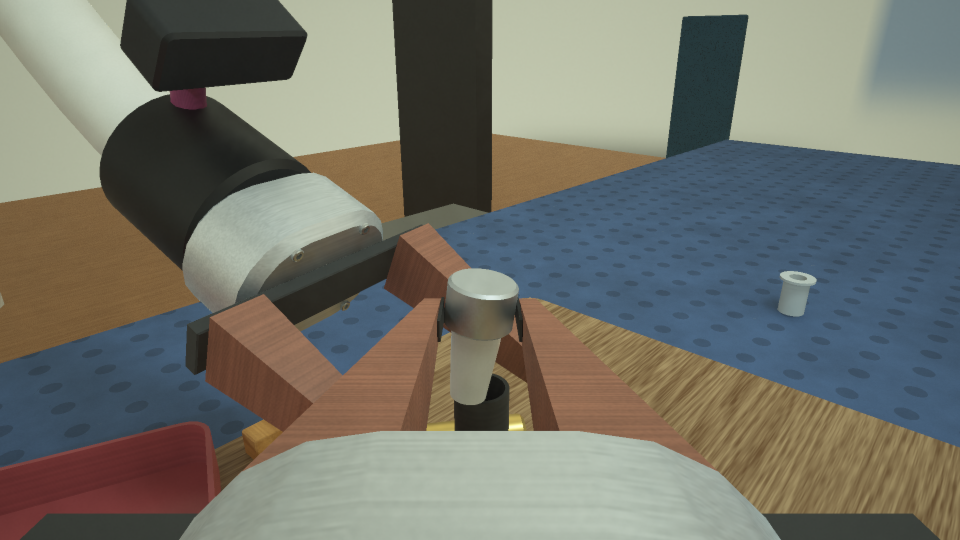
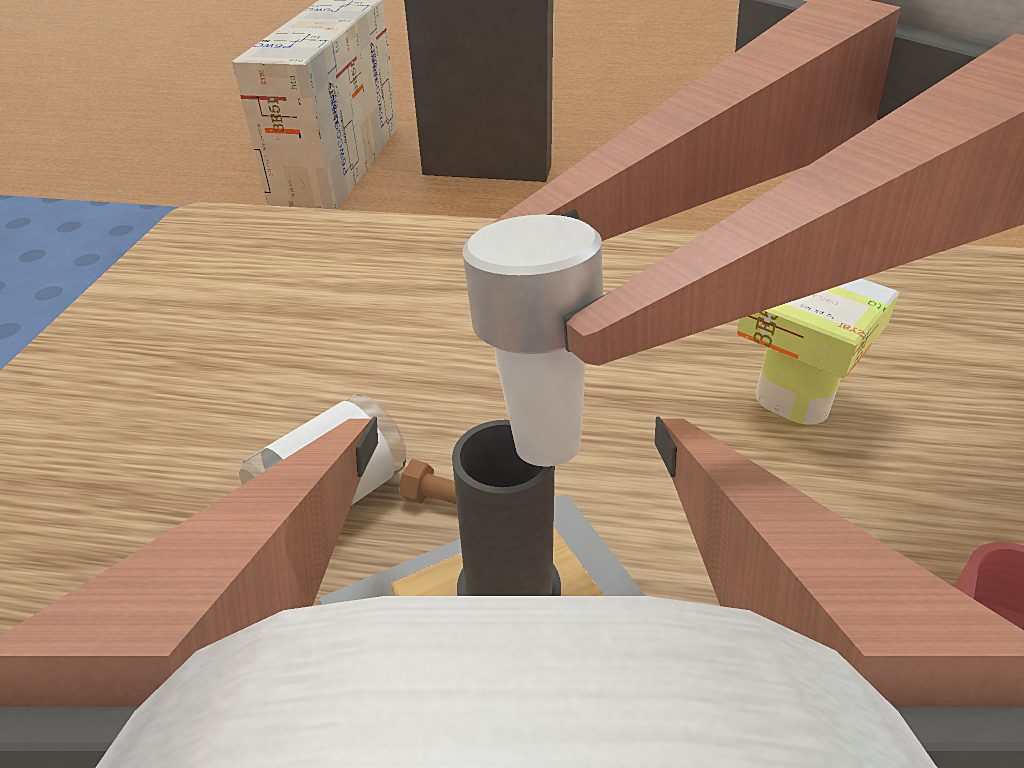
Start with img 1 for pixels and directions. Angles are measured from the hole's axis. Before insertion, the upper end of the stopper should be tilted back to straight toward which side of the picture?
Left
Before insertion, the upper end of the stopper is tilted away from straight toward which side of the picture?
Right
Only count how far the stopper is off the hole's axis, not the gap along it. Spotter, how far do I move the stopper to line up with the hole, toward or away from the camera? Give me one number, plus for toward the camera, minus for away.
-7.2 mm
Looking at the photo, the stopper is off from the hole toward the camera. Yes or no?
Yes
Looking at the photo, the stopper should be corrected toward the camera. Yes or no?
No
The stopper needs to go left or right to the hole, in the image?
Right
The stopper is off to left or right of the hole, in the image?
Left
